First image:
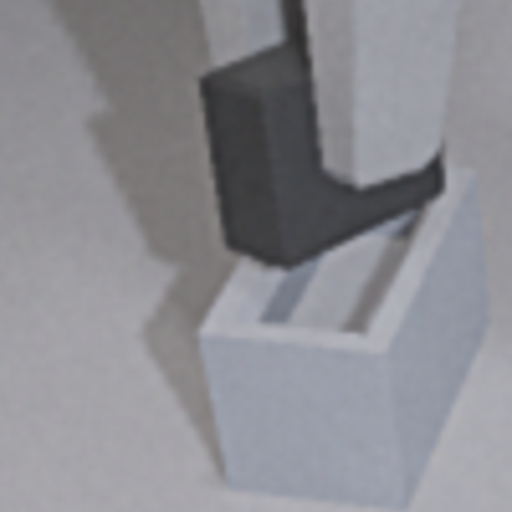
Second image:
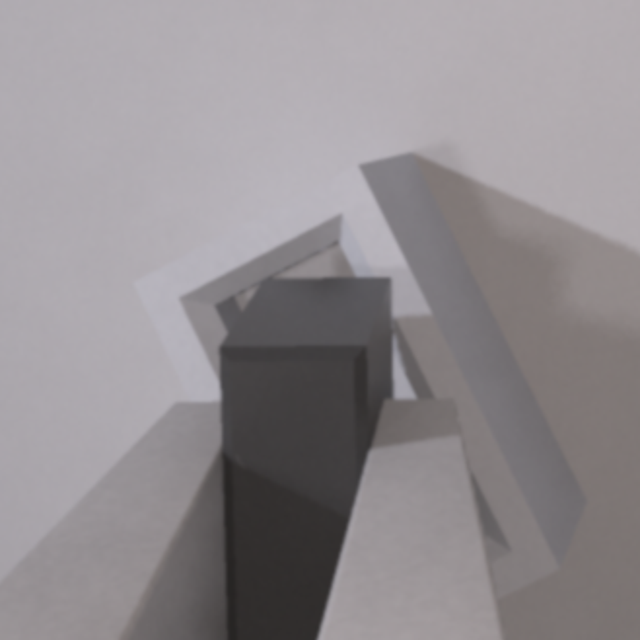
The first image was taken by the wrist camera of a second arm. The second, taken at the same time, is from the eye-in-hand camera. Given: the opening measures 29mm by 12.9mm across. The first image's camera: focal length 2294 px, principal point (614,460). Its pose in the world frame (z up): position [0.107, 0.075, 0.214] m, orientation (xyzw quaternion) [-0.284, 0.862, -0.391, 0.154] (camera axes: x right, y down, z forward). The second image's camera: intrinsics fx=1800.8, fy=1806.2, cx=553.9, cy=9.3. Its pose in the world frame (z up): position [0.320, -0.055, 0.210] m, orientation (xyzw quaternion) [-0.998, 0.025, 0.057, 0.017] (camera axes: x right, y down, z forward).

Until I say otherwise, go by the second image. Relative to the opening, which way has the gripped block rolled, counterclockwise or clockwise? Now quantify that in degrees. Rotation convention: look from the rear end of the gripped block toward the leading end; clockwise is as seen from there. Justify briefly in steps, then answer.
Across its leading end, its midline runs from (279,429) to (384,428)
Matched to the opening, that would run from (286,452) to (378,404)
So it's rolled about 27° clockwise
So: 27° clockwise
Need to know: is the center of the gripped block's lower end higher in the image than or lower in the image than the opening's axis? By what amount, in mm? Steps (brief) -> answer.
Leading end at (332,428), opening at (342,423)
Gap along the axis ≈ 3.5 mm
Pushed straight in, it lands at (341,420)
Its miss has a component of 2.5 px up in the image
Scale that way ≈ 11.41 px/mm
Offset = 2.5 / 11.41 = 0.2 mm
So: 0.2 mm higher
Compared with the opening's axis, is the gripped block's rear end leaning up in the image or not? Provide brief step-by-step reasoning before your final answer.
Leading end at (332,428)
20 mm back along its center line: (301,513)
If it were straight, that would be at (269,481)
The difference has a component of 32.2 px down in the image
At about 13.39 px/mm, that's 32.2 / 13.39 = 2.4 mm
Its rear end leans asin(2.4 / 20) = 7° that way, so its leading end points up in the image
So: No
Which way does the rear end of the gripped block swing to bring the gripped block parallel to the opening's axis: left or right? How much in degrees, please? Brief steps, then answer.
Leading end at (332,428)
20 mm back along its center line: (301,513)
If it were straight, that would be at (269,481)
The difference has a component of 30.9 px right
At about 12.93 px/mm, that's 30.9 / 12.93 = 2.4 mm
Its rear end leans asin(2.4 / 20) = 7° that way, so its leading end points left
So: 7° left
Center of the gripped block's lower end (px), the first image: (338,225)
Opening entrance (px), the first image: (342,247)
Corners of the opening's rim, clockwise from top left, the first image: (329,178), (426,187), (356,323), (253,312)
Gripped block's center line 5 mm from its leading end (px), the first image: (333,187)
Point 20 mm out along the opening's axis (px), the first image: (322,108)
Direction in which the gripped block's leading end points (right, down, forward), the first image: [0.06, 0.86, 0.51]
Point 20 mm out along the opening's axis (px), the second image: (283,474)
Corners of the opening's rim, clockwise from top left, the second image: (207,308), (333,242), (481,540), (352,605)
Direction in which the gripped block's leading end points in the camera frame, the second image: [0.00, -0.09, 1.00]
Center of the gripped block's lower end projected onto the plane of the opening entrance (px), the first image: (342,248)
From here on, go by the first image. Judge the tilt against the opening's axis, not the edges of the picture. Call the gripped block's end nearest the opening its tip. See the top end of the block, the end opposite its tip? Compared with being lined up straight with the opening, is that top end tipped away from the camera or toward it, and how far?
Away from the camera, 10 degrees.
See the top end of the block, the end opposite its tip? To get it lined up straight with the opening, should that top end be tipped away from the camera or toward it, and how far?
Toward the camera, 10 degrees.
